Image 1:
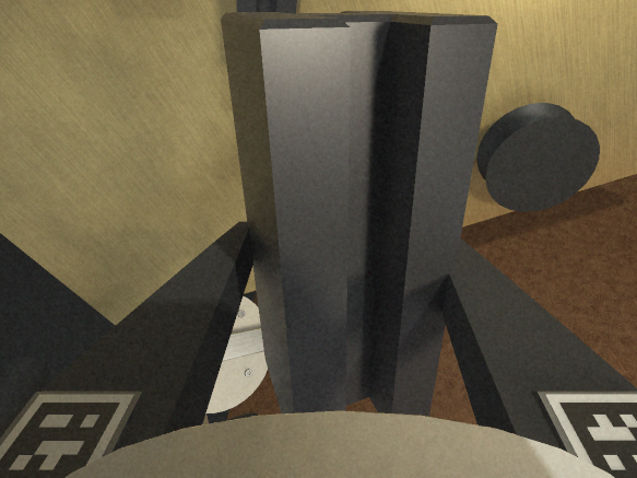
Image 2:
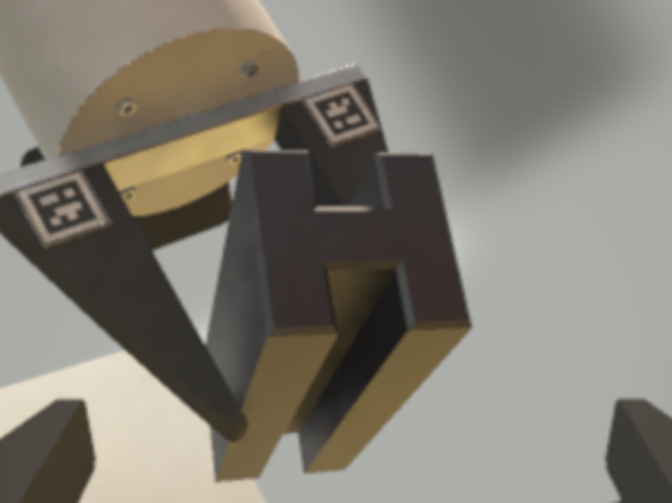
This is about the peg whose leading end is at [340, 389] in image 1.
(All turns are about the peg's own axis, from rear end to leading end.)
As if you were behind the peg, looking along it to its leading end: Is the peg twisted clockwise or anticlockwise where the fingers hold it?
Anticlockwise
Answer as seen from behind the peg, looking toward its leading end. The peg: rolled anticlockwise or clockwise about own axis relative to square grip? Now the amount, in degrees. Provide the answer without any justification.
22° anticlockwise
